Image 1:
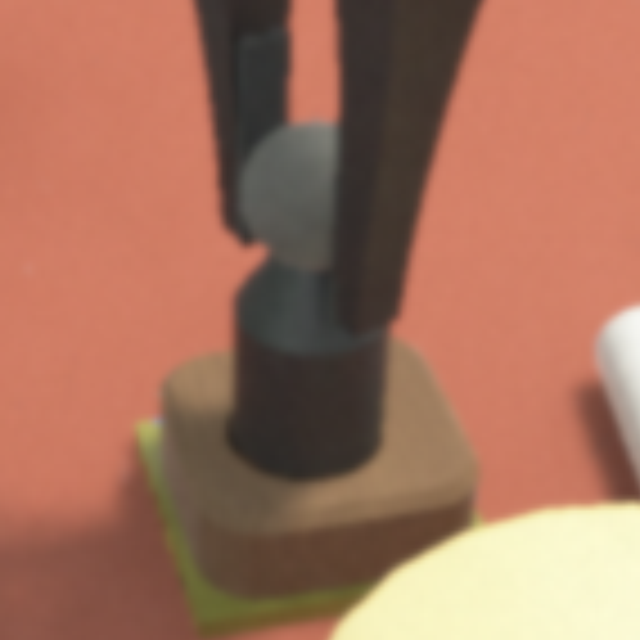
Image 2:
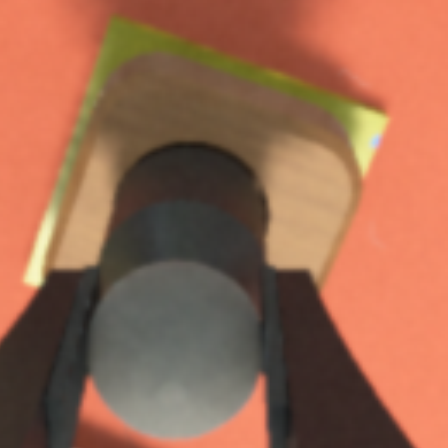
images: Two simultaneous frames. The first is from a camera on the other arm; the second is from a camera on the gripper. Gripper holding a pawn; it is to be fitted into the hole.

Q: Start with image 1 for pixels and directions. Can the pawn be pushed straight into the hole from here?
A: Yes. It's lined up and straight, so guide it straight in.
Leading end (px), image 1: [307, 429]
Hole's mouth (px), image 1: [304, 429]
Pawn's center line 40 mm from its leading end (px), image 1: [316, 174]
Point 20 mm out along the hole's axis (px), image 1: [308, 308]
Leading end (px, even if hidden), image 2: [188, 218]
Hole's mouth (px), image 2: [190, 216]
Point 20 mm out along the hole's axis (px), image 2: [186, 278]
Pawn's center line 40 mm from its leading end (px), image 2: [174, 362]
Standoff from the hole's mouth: 0.2 mm
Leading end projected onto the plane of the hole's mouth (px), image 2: [188, 218]
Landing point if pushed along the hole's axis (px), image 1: [307, 430]
